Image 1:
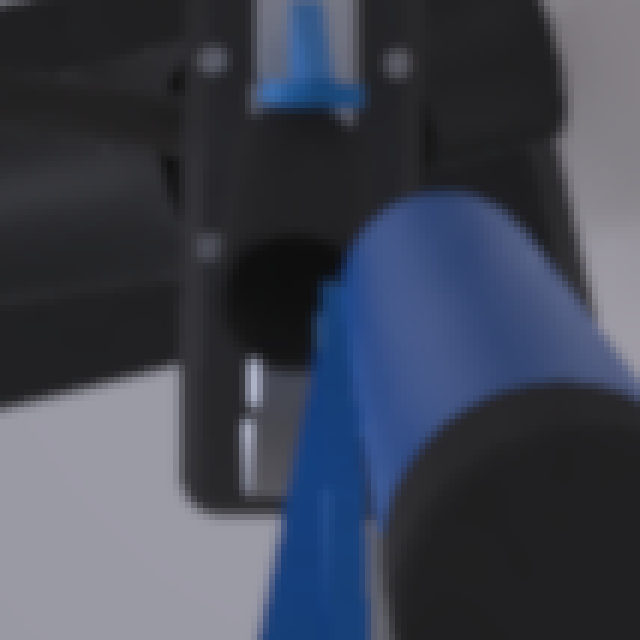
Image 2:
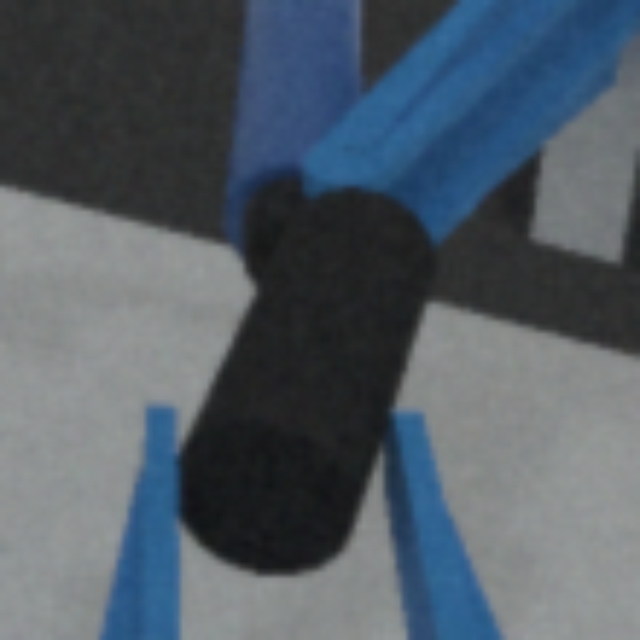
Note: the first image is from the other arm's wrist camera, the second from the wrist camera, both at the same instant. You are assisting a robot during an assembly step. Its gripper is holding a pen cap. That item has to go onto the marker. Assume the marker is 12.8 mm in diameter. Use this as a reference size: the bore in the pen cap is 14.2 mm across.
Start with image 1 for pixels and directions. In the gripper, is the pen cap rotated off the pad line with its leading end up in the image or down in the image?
down
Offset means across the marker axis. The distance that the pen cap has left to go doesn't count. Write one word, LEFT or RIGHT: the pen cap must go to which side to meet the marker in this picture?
RIGHT
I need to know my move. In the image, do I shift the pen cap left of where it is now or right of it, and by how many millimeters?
Right of it, 12.4 mm
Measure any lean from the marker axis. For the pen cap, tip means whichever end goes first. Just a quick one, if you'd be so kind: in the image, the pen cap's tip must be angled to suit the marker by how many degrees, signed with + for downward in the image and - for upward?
-12°
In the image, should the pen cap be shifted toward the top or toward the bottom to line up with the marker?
Toward the top
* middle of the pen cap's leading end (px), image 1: (295, 301)
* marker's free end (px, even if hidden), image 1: (429, 261)
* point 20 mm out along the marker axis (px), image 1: (415, 228)
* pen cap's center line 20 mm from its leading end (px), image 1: (296, 230)
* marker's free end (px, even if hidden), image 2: (292, 287)
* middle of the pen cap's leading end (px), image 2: (359, 255)
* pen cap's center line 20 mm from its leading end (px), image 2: (318, 359)
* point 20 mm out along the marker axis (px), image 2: (287, 387)
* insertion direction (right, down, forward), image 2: [0.04, -0.52, 0.86]
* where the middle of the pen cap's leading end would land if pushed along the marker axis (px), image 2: (358, 195)
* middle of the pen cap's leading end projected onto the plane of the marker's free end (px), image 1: (295, 328)
